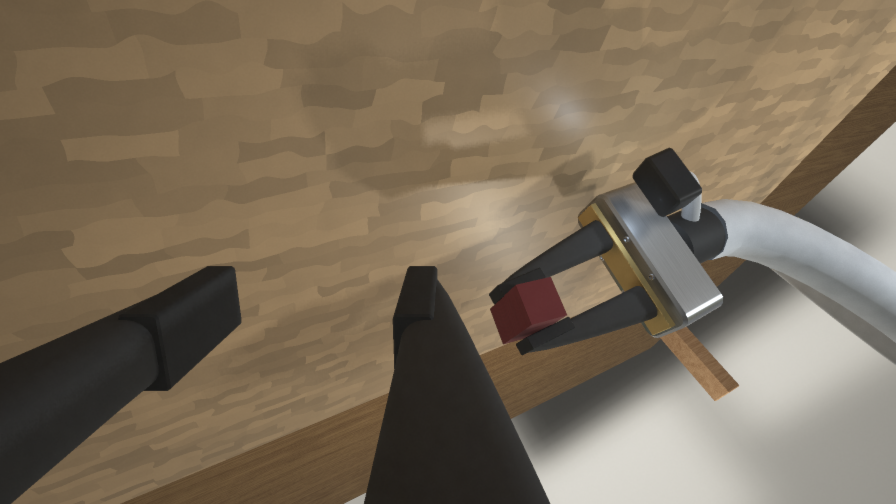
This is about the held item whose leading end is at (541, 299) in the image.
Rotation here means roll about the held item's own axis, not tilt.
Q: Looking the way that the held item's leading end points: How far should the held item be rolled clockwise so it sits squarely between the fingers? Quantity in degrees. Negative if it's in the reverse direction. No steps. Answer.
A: 9
